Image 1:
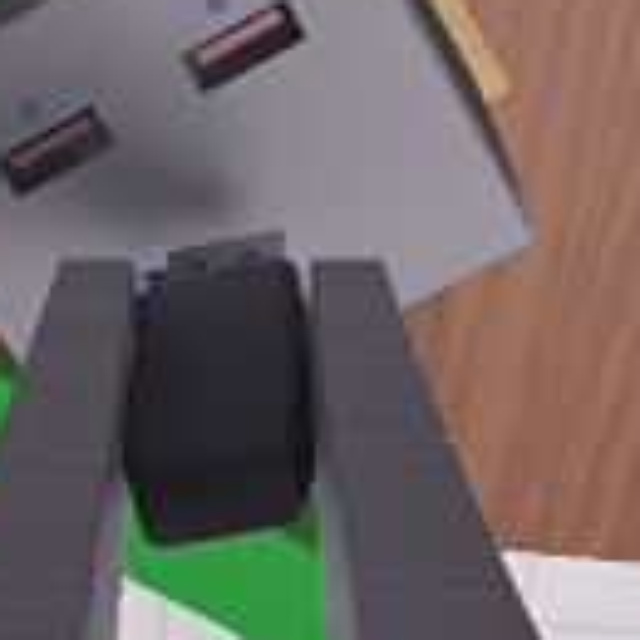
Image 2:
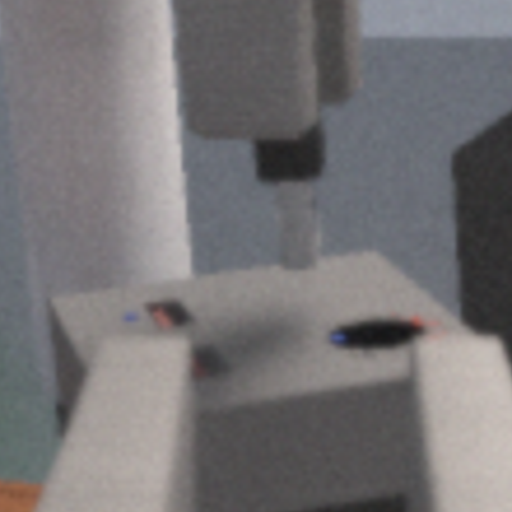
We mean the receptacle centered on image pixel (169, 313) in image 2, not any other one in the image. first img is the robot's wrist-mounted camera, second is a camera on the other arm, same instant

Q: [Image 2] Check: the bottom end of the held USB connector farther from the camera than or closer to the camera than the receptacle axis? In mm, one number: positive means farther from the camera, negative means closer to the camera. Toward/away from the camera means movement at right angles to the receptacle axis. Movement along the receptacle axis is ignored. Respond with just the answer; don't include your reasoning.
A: -8
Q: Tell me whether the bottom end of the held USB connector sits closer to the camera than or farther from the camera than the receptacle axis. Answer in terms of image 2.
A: closer
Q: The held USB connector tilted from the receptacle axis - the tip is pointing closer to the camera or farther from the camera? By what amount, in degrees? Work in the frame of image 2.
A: 1° farther
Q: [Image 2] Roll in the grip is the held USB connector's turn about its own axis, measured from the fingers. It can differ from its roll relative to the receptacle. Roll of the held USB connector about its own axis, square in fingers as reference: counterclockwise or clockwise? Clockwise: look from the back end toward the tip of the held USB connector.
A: counterclockwise
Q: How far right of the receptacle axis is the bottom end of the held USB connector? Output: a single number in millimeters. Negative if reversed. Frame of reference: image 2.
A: 18
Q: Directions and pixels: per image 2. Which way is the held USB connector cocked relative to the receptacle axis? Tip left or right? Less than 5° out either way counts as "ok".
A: ok
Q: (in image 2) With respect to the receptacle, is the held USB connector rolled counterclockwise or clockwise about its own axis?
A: clockwise
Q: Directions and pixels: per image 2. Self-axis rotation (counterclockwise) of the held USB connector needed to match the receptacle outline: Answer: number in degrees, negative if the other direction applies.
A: 17
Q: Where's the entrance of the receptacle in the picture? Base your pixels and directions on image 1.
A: (243, 46)
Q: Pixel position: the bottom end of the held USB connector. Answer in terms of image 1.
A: (230, 258)
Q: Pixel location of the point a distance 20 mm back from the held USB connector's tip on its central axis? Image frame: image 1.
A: (224, 343)
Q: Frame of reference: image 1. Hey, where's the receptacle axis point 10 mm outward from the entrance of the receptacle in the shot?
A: (243, 76)
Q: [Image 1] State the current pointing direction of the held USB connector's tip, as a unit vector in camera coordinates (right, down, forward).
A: [0.02, -0.38, 0.93]
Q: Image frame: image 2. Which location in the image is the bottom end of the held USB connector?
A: (302, 256)
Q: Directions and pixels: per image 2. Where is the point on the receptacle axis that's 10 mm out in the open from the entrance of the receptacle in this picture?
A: (162, 242)
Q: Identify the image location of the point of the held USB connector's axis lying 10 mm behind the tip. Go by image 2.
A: (294, 183)
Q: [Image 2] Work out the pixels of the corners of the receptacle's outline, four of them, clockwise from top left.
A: (142, 304), (178, 298), (196, 323), (159, 328)
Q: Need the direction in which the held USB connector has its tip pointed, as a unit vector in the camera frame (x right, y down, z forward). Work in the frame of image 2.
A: [0.10, 0.95, 0.31]
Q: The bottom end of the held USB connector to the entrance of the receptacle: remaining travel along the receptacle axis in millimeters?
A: 8 mm
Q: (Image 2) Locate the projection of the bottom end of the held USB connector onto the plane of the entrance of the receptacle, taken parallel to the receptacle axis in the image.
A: (307, 317)
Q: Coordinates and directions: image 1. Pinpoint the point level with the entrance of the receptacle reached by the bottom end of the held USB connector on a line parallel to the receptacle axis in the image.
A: (230, 226)
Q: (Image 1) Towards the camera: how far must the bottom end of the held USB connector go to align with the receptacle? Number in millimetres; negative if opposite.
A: 20
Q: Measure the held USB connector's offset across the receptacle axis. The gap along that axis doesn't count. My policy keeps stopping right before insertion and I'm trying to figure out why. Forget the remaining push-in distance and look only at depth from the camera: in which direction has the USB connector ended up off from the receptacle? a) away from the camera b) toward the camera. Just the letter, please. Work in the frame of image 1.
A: a
